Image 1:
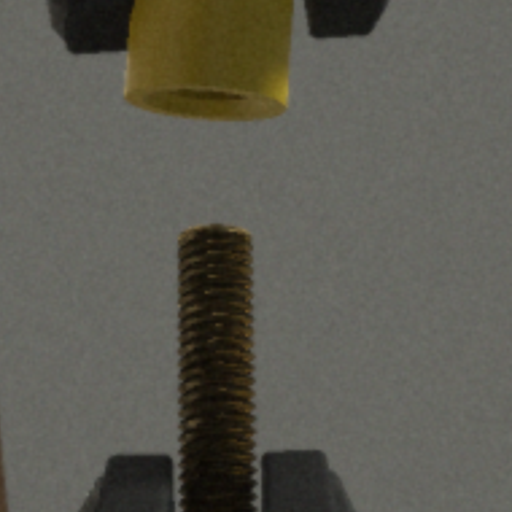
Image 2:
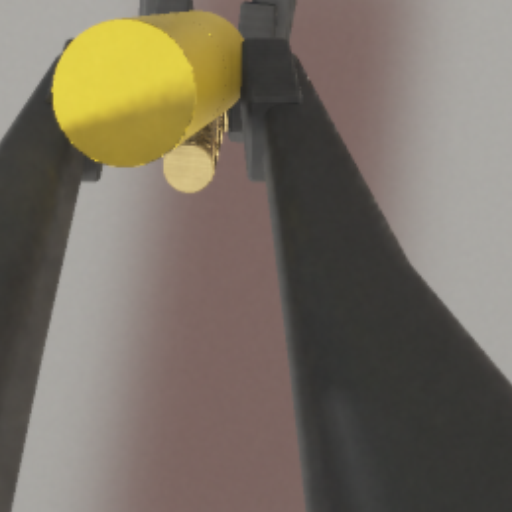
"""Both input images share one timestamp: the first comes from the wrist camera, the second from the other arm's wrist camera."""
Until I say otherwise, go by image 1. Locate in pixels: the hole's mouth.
[205, 103]
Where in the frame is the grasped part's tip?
[215, 235]
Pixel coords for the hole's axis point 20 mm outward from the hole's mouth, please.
[189, 316]
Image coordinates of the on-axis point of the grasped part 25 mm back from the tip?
[217, 477]
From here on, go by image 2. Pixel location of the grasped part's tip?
[188, 168]
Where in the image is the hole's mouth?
[197, 64]
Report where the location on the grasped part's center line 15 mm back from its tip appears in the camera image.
[197, 136]
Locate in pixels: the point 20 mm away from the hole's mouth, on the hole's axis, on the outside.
[217, 56]
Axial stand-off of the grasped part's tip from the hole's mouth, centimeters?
1.02 cm
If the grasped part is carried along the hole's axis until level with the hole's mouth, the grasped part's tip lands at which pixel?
[176, 179]
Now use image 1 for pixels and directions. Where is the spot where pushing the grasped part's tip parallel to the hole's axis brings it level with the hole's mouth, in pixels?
[222, 138]
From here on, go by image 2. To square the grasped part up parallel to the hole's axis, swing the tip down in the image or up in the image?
Up
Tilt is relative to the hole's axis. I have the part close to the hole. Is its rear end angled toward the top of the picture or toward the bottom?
Top
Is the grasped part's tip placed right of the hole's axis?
No
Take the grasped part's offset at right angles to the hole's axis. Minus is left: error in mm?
-3.0 mm
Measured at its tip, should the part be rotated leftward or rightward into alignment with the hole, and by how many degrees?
Leftward, 4°
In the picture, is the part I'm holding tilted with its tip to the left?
No
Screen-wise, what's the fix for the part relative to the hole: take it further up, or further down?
Take it further up on the screen.
